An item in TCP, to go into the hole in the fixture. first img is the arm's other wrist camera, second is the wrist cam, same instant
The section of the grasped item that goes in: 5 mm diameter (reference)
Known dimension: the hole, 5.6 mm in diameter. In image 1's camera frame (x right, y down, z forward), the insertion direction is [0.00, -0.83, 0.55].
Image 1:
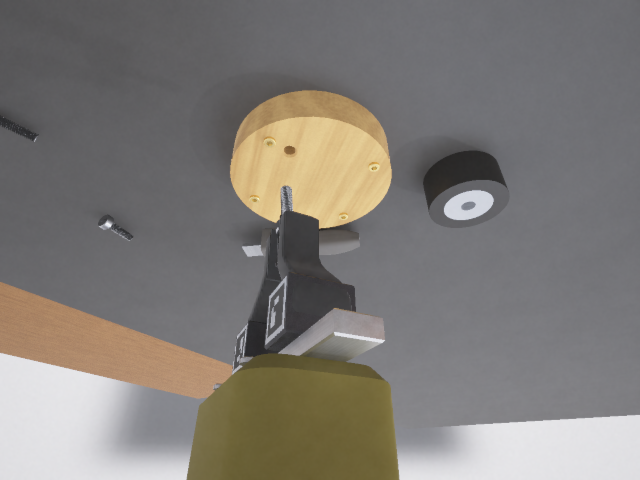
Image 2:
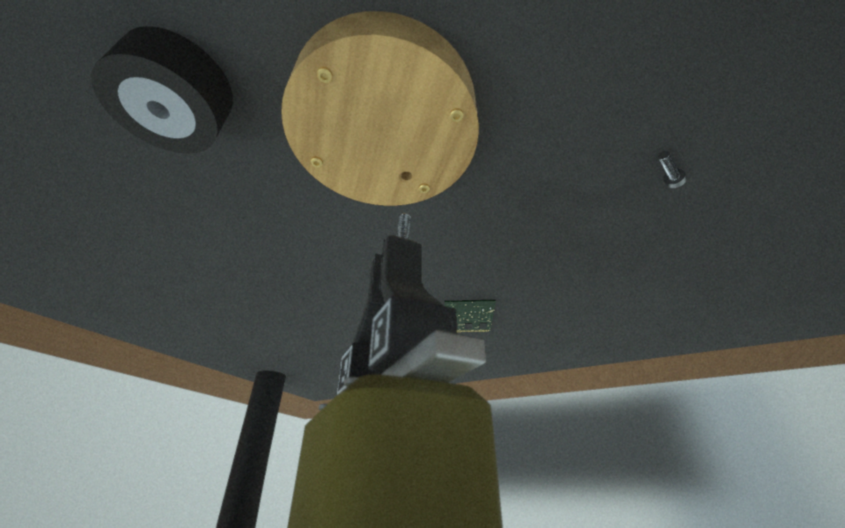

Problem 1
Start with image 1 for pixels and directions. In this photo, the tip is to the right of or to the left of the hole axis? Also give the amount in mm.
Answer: Left, 0.5 mm
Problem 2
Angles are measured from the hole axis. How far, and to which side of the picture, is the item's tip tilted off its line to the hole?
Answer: 5° to the left
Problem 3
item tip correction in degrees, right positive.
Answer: 5
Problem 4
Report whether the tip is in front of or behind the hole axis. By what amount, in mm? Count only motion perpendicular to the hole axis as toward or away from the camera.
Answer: In front, 1.1 mm
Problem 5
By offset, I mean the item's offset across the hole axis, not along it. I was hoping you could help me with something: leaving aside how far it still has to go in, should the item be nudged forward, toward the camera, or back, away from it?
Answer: back
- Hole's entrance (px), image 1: (289, 151)
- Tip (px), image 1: (286, 189)
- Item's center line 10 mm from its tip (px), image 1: (286, 207)
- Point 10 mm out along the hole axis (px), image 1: (288, 167)
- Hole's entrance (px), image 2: (406, 177)
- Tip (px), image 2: (405, 216)
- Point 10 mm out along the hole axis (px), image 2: (405, 192)
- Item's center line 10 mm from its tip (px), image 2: (402, 234)
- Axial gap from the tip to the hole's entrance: 23.9 mm
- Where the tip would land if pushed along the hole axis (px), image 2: (407, 179)
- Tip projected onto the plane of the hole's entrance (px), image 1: (288, 149)
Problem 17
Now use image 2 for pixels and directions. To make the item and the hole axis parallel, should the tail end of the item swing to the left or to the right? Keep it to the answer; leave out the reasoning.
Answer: Right
